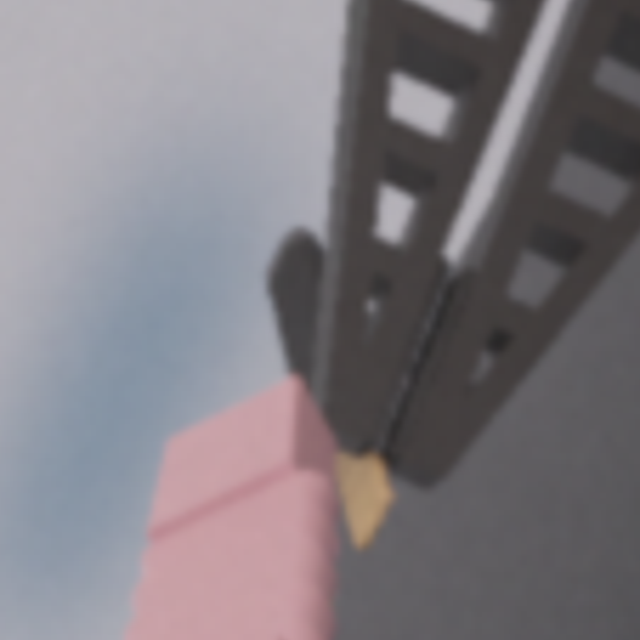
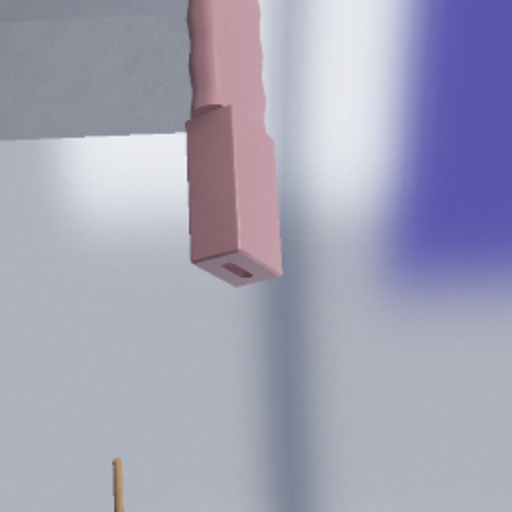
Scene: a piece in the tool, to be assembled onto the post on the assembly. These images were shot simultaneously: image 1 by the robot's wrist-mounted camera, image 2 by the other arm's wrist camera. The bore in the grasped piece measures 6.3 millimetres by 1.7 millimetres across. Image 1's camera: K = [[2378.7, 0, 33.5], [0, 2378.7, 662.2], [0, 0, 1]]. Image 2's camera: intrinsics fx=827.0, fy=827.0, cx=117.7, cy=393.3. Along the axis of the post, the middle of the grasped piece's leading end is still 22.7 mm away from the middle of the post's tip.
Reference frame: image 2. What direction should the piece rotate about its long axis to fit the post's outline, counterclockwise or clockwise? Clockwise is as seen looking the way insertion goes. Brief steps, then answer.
Across its leading end, its midline runs from [213, 276] to [263, 264]
Matched to the post, that would run from [209, 271] to [265, 270]
So it's rolled about 36° clockwise
Final answer: Counterclockwise

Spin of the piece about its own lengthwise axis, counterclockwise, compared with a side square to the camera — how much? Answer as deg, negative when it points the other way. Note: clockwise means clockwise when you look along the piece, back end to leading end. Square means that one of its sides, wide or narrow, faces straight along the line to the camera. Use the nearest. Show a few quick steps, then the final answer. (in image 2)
Across its leading end, its midline runs from [213, 276] to [263, 264]
Square to the camera, that would run from [209, 272] to [266, 268]
So it's rolled about 27° clockwise
Final answer: -27

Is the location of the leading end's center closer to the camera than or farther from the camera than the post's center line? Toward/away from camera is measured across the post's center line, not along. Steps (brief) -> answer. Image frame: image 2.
Image 2: leading end at [237, 270], post at [117, 458]
Image 1: leading end at [252, 444], post at [374, 521]
Let g be the gap along the axis, d the offset away from image 2's camera, and s the offset to the right in image 2
s ≈ 15.9 mm
In image 2 it looks 22.5 mm out along the axis: 1.0 g + 0.03 d = 22.5
In image 1 it looks -7.1 mm across the axis (right is positive): -0.74 d - 0.68 s = -7.1
Solving: g = 22.7 mm, d = -5.0 mm
Final answer: Closer

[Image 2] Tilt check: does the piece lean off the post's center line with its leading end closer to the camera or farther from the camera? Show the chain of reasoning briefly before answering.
Leading end at [237, 270]
30 mm back along its center line: [226, 52]
If it were straight, that would be at [228, 32]
The difference has a component of 17.0 px farther from the camera
At about 3.73 px/mm, that's 17.0 / 3.73 = 4.6 mm
Its back end leans asin(4.6 / 30) = 9° that way, so its leading end points closer to the camera
Final answer: Closer
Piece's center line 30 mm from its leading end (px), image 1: [231, 603]
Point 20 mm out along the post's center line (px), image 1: [394, 584]
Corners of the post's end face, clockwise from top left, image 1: [383, 489], [395, 495], [366, 552], [354, 547]
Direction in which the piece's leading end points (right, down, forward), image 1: [0.13, -0.43, 0.89]
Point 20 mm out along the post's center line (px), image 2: [112, 304]
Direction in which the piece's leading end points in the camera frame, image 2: [0.02, 0.98, -0.20]
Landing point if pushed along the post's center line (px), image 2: [244, 455]
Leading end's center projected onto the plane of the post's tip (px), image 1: [244, 385]

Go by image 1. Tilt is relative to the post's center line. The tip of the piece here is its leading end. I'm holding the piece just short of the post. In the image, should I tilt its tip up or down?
Down

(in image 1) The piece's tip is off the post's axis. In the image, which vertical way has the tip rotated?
Up
